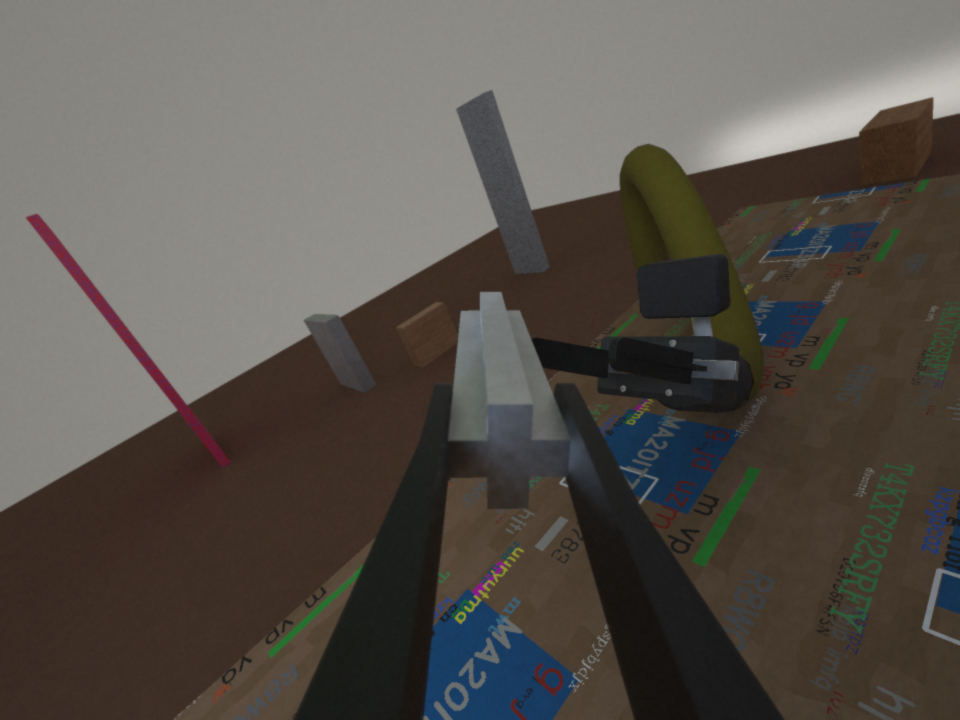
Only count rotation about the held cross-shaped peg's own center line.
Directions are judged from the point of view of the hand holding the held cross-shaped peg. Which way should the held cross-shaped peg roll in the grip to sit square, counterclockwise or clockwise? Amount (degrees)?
0°

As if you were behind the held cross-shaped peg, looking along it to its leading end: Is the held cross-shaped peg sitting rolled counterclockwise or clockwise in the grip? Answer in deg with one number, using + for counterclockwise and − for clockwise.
0
